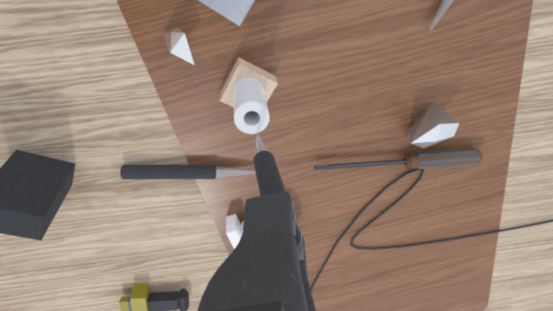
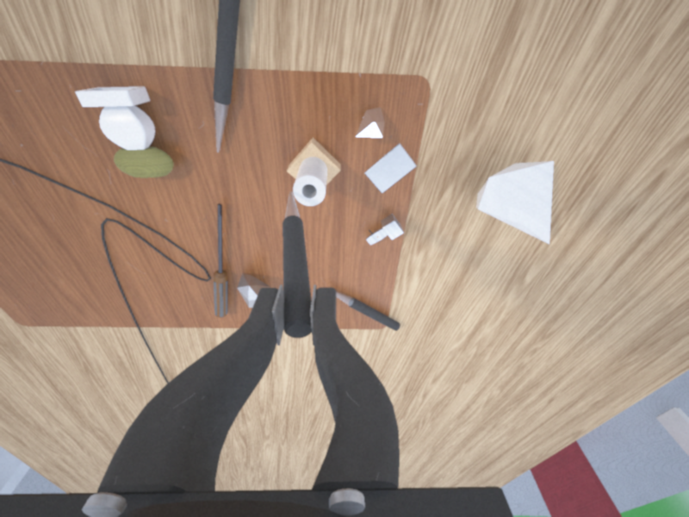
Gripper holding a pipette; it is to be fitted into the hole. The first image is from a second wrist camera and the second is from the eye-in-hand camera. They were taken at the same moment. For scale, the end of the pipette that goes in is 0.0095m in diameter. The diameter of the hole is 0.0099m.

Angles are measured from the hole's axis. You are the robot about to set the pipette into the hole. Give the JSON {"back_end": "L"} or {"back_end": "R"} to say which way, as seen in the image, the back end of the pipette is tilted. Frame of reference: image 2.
{"back_end": "R"}
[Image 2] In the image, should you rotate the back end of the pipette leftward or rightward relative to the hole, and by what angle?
Leftward, 10°
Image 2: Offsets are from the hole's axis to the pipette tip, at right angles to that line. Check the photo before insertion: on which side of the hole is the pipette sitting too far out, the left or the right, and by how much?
The left, 11.1 mm
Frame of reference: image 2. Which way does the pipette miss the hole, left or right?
left
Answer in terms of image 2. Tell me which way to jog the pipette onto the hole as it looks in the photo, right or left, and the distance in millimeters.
Right, 11.1 millimeters
